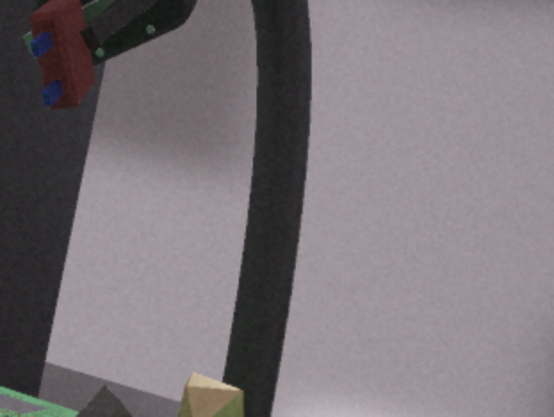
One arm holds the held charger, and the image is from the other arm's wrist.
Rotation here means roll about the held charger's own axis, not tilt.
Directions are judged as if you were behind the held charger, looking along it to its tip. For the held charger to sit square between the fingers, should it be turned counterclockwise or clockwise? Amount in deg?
17 degrees clockwise
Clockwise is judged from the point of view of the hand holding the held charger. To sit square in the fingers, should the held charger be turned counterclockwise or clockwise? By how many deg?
17 degrees clockwise
